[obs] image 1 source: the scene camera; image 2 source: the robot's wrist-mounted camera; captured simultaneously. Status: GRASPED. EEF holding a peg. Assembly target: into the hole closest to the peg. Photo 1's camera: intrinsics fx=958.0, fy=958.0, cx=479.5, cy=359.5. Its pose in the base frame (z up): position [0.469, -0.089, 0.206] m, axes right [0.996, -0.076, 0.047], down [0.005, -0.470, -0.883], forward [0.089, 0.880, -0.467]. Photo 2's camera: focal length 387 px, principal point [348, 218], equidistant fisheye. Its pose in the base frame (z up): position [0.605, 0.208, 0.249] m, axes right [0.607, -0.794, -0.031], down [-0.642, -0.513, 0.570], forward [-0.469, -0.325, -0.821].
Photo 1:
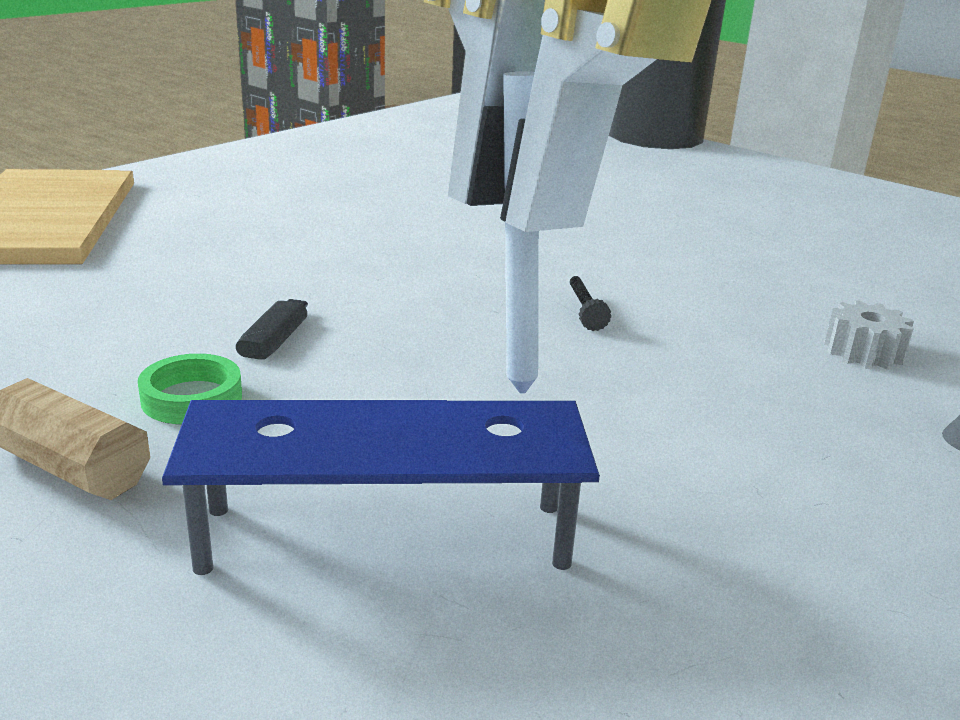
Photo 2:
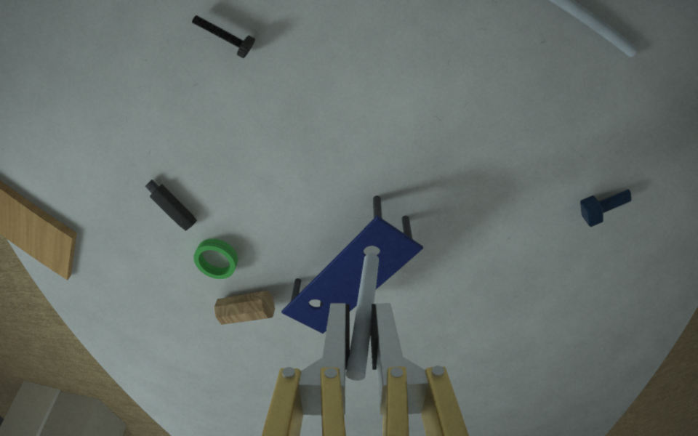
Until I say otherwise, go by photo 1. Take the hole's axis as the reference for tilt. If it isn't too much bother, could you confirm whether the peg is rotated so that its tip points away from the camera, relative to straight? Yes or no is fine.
No
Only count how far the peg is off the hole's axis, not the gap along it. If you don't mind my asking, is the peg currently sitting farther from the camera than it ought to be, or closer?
farther
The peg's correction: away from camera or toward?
Toward the camera.
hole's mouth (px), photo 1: [504, 425]
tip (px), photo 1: [522, 392]
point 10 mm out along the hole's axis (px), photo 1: [506, 391]
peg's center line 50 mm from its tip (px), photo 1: [521, 198]
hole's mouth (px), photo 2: [371, 252]
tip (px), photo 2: [372, 253]
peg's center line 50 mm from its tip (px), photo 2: [362, 324]
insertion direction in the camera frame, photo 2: [0.03, -0.57, 0.82]
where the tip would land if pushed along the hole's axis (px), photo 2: [372, 244]
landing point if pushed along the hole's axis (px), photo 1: [520, 418]
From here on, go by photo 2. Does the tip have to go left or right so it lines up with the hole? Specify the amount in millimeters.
0 mm
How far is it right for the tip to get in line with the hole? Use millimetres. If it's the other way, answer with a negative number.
0
